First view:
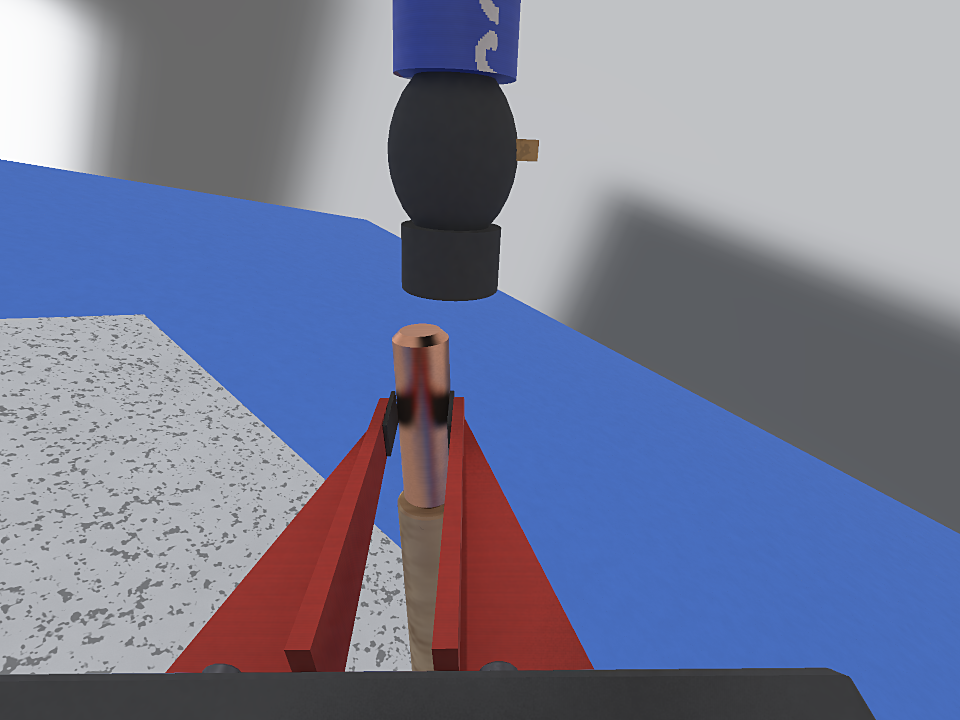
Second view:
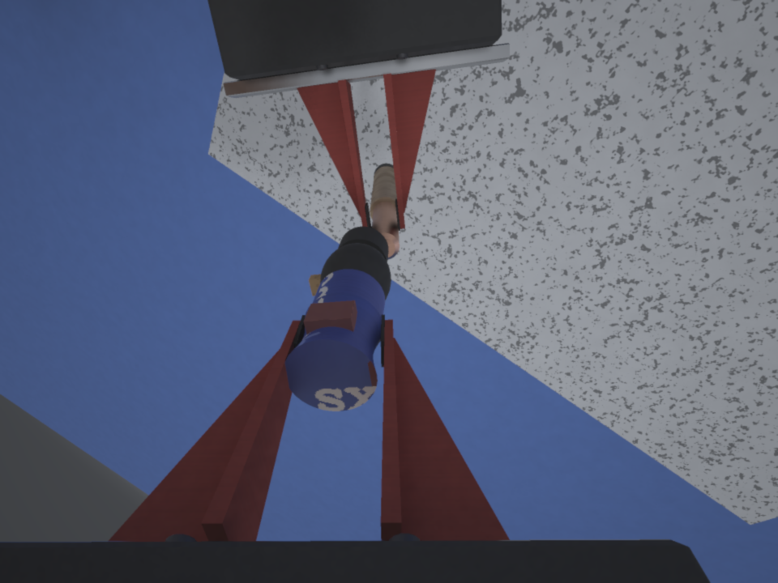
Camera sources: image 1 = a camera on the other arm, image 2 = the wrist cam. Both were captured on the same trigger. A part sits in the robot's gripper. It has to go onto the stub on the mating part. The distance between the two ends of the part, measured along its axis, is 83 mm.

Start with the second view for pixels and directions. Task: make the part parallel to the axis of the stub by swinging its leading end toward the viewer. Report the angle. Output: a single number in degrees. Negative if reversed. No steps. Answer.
-0.3

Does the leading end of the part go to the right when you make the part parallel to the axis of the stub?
No

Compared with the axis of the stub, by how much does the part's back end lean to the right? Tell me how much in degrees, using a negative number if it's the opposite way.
-3.3

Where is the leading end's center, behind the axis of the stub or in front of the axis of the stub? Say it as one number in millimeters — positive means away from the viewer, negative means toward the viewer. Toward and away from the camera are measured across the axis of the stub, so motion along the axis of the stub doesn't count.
-4.3

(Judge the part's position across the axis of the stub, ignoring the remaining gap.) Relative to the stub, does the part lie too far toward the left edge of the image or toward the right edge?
It lies too far toward the left edge.
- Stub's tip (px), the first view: (420, 329)
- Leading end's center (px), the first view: (449, 288)
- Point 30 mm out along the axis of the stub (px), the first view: (412, 204)
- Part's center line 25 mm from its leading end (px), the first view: (452, 172)
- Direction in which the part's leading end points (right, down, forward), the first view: [-0.05, 0.92, 0.38]
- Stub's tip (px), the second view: (384, 248)
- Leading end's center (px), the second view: (364, 249)
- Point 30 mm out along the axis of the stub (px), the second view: (383, 278)
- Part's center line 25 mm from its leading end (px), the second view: (357, 275)
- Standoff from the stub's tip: 12.0 mm
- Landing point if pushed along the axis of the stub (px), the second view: (365, 238)
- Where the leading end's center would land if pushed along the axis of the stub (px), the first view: (451, 337)

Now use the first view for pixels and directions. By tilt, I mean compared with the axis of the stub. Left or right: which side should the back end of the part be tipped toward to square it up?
Left

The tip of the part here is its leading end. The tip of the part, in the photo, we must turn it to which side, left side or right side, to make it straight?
right

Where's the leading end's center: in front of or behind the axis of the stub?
In front
